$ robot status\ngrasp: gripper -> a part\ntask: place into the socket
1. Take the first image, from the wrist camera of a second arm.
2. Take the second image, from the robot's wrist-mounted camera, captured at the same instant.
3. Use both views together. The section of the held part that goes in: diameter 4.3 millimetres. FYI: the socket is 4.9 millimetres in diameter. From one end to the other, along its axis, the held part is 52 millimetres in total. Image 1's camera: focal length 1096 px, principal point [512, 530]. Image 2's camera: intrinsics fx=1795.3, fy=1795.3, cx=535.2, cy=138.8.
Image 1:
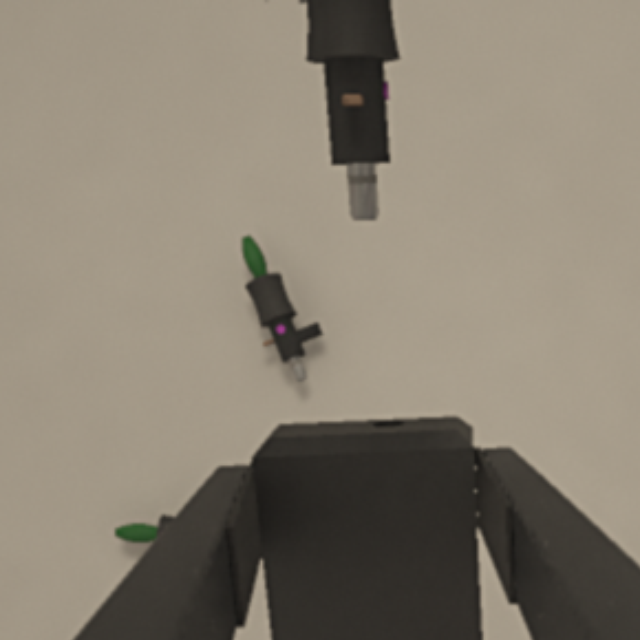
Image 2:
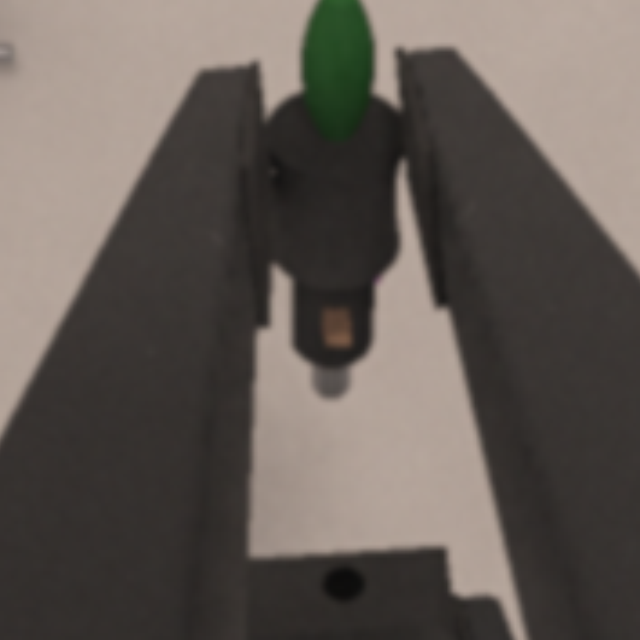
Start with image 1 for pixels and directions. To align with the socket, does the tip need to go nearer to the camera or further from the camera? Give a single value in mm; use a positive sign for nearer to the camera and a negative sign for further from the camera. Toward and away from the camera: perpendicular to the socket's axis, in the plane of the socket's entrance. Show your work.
Image 1: tip at [365, 220], socket at [388, 423]
Image 2: tip at [331, 388], socket at [343, 583]
Let g be the gap along the axis, d the offset away from image 1's camera, and s the offset to the right in image 1
s ≈ -1.3 mm
In image 1 it looks 29.6 mm out along the axis: 0.98 g + 0.2 d = 29.6
In image 2 it looks 20.0 mm out along the axis: 0.57 g + 0.81 d + 0.14 s = 20.0
Solving: g = 29.3 mm, d = 4.3 mm
=> 4.3

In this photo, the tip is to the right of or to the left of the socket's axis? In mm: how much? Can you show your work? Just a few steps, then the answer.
Tip at [365, 220], socket at [388, 423]
Gap along the axis ≈ 29.4 mm
Pushed straight in, it lands at [379, 418]
Its miss has a component of 8.6 px to the left
Scale that way ≈ 6.62 px/mm
Offset = 8.6 / 6.62 = 1.3 mm
=> 1.3 mm left

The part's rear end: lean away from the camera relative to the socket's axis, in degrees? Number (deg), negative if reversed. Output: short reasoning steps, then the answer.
If it were straight, the part would be seen about 89° from end-on
It's seen about 89° from end-on
Its rear end leans 89 - 89 = 0°
=> 0
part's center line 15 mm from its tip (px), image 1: [357, 110]
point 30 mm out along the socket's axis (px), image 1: [374, 216]
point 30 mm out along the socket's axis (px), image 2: [349, 413]
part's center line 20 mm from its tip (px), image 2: [334, 253]
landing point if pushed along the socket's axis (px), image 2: [327, 555]
